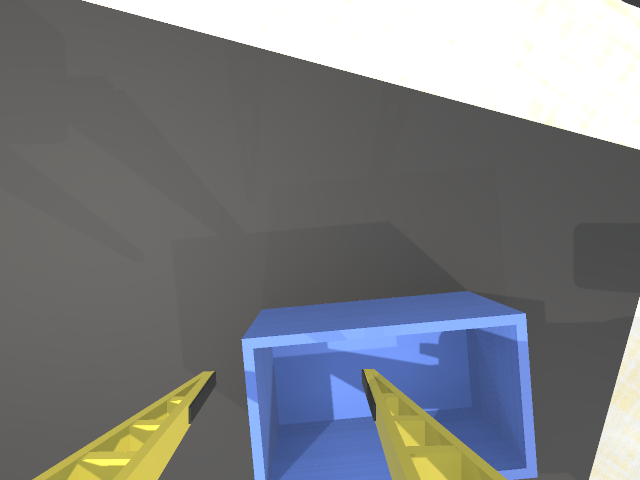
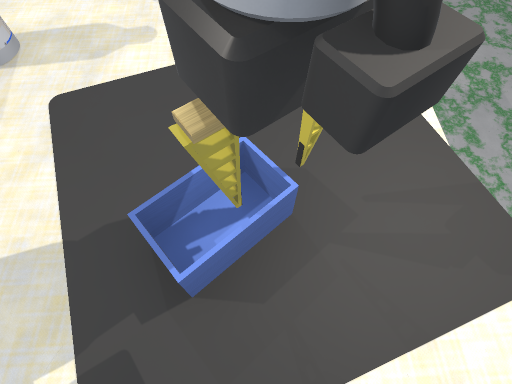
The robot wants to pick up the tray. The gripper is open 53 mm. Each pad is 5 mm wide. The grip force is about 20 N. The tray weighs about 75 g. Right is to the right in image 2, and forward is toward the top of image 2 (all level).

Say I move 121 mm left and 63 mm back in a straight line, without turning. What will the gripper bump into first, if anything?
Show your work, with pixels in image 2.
Path of the gripper's tip: (269, 183) to (81, 268)
Height above the table: 55 mm to 55 mm
Nothing is in the way.
Answer: Nothing
